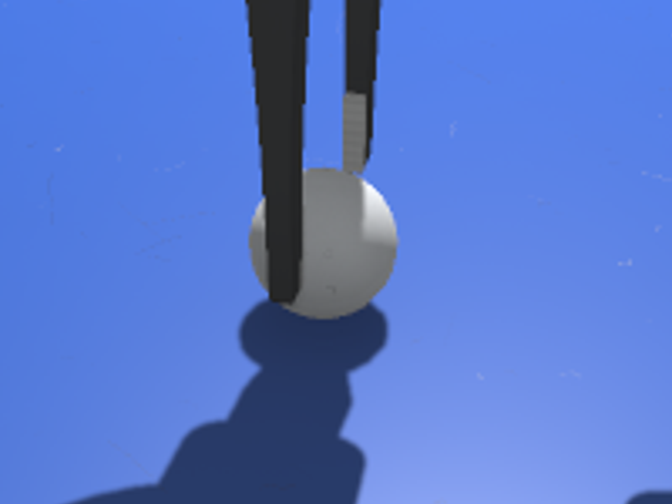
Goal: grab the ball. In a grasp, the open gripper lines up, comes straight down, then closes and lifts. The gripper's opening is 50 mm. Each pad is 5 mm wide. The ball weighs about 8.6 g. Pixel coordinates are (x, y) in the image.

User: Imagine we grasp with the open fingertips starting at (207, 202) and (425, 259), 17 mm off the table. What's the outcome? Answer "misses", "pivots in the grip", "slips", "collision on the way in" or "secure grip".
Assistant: secure grip
